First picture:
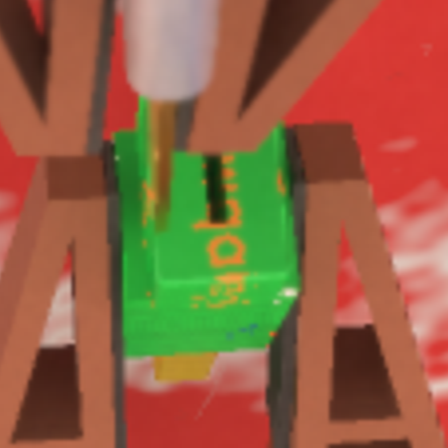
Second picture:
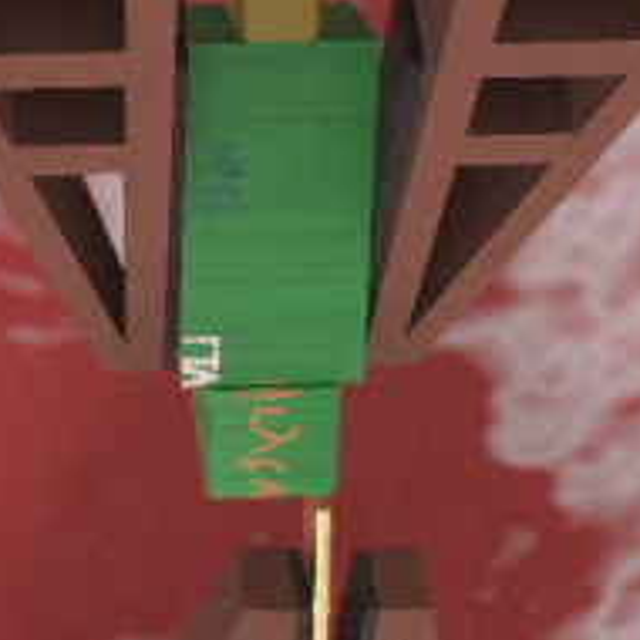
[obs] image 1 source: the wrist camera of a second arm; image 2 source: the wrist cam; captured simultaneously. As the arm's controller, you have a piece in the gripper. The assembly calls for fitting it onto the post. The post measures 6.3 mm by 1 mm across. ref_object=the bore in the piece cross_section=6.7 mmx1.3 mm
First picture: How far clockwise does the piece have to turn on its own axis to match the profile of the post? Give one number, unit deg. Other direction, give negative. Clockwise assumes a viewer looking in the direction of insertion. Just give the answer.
-0.9

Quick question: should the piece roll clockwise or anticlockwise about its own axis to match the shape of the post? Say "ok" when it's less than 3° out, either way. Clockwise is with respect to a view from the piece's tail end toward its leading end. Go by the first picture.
ok
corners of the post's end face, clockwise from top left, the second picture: (305, 466), (317, 465), (329, 509), (316, 510)
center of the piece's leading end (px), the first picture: (214, 178)
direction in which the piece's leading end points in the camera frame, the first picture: [-0.06, -0.24, -0.97]
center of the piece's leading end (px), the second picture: (261, 452)
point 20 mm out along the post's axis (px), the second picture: (321, 246)

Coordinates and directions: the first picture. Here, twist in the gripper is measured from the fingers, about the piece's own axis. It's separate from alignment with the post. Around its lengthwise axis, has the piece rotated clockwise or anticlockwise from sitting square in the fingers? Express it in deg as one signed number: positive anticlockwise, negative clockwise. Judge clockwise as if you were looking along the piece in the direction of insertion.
0.0
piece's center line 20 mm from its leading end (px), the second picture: (266, 200)

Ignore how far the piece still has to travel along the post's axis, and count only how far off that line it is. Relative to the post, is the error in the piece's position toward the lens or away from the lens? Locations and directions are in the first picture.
Away from the lens

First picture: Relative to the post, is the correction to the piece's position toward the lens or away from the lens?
Toward the lens
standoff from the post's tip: 2 mm
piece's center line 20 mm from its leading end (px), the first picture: (195, 245)
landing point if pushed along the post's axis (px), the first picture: (216, 166)
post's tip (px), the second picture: (317, 487)
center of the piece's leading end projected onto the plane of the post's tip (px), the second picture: (261, 479)

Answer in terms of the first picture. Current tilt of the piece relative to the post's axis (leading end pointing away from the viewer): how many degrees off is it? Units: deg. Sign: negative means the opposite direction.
-4.2

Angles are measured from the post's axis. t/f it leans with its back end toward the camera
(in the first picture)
false
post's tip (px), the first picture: (158, 190)
